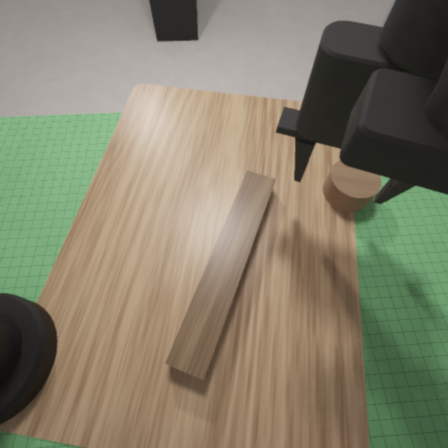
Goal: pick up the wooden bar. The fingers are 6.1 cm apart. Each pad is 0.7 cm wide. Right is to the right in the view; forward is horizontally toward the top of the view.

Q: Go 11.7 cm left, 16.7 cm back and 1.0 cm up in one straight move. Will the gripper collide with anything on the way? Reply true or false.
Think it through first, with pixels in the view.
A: Path of the gripper's tip: [337, 189] to [181, 440]
Height above the table: 4.0 cm to 5.1 cm
Nothing is in the way.
Answer: false
